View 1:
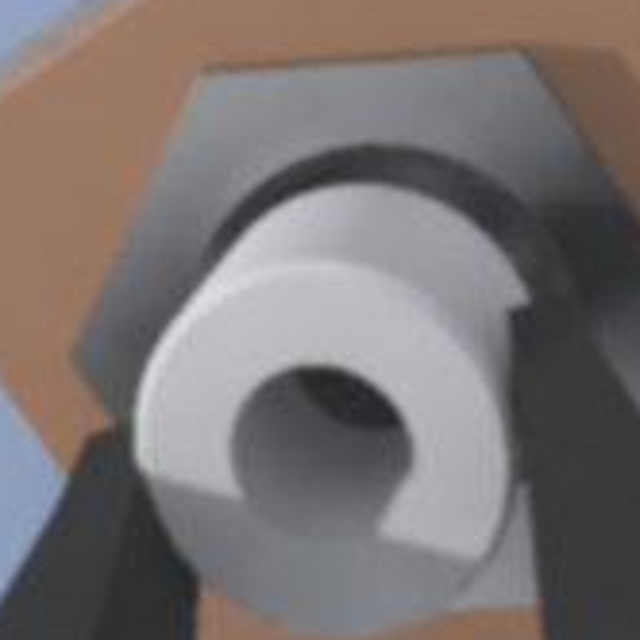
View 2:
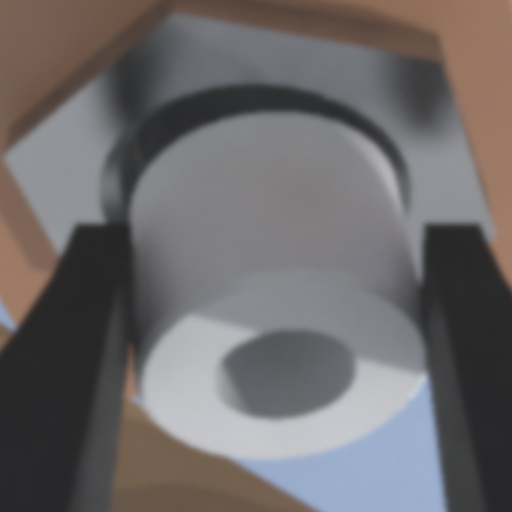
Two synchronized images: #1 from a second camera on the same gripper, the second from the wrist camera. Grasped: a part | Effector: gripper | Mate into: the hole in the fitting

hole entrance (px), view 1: (382, 340)
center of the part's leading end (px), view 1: (369, 351)
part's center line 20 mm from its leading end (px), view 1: (323, 451)
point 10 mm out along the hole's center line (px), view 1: (374, 382)
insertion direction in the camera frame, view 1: [0.09, -0.07, 0.99]
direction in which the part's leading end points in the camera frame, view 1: [0.18, -0.10, 0.98]
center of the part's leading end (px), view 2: (265, 209)
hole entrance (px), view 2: (255, 198)
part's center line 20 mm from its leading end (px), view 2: (284, 368)
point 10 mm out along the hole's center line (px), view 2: (253, 272)
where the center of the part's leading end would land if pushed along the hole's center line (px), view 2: (265, 197)
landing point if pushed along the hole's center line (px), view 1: (371, 345)
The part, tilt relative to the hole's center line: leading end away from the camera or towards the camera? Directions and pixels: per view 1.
towards
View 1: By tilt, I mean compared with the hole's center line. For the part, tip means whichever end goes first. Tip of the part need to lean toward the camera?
No
